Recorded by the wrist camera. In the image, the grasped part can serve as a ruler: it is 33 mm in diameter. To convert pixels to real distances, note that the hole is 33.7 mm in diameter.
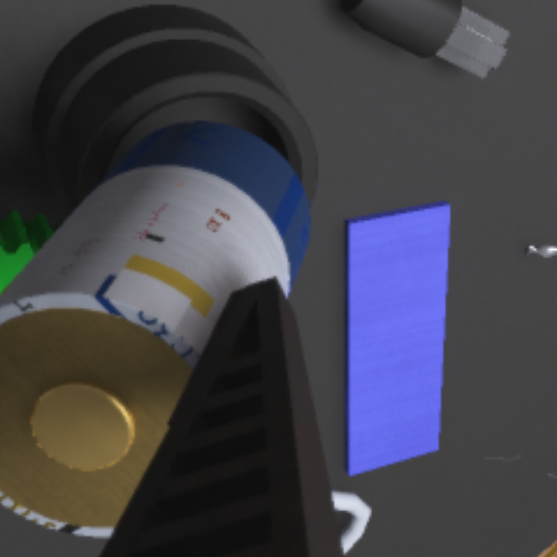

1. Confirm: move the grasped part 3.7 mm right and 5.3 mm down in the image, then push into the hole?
No. Swing the grasped part's rear end 28° right and 8° down in the image, pivoting on its tip. Then make that move, and guide it straight in.
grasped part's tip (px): (210, 216)
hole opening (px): (203, 187)
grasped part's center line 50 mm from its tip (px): (114, 373)
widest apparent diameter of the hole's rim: 191 px
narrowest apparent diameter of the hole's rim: 162 px
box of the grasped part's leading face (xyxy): [109, 120, 311, 305]
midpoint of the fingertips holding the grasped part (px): (123, 350)
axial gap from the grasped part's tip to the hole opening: 19.7 mm
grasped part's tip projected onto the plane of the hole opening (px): (179, 166)
